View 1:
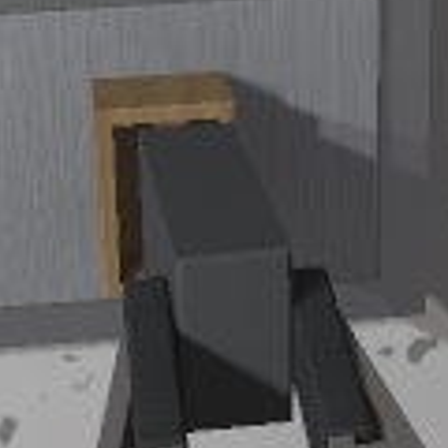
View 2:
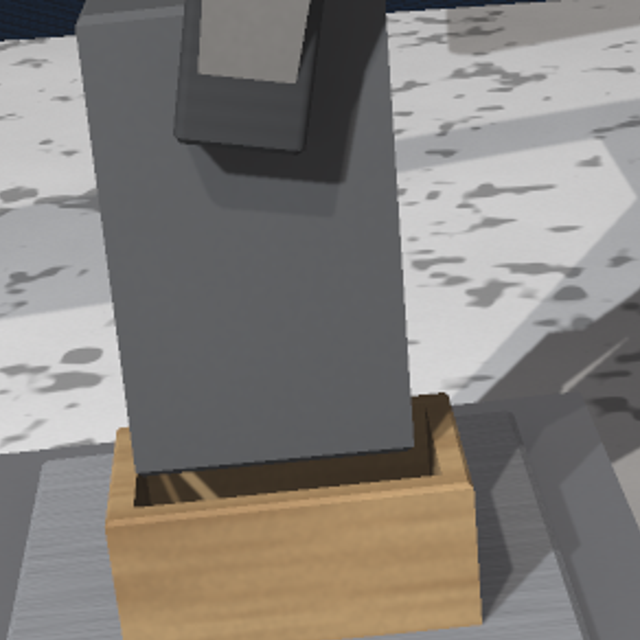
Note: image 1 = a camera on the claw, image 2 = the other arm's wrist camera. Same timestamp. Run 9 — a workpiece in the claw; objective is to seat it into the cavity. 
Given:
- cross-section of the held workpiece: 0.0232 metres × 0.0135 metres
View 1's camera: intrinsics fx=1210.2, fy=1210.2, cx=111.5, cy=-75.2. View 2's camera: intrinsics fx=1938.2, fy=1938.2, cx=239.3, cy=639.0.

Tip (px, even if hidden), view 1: x=186, y=197
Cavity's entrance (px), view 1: x=169, y=202
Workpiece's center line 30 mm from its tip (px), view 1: x=225, y=310
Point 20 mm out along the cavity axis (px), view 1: x=186, y=272
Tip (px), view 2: x=273, y=437
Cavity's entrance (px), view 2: x=284, y=453
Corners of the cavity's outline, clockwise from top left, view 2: x=140, y=433, x=424, y=402, x=441, y=475, x=133, y=508
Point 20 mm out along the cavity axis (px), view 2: x=258, y=224
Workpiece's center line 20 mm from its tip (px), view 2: x=250, y=208
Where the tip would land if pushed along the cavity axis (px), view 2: x=274, y=442
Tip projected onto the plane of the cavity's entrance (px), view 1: x=186, y=195
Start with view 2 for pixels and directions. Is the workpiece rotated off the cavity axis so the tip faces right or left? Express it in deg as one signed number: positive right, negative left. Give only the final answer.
-0.8
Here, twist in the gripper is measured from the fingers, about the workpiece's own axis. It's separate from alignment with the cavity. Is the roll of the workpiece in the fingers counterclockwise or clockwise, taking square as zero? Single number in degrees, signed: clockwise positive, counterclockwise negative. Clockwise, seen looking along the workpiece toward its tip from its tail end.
0.0
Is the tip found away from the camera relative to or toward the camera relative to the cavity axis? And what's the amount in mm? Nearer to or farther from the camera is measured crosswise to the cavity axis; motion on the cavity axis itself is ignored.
Away, 2.5 mm
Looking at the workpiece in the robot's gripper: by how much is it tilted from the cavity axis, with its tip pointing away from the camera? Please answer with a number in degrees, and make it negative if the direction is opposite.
-2.0
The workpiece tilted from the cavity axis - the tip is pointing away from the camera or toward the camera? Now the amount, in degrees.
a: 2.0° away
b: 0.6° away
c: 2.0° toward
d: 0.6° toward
c
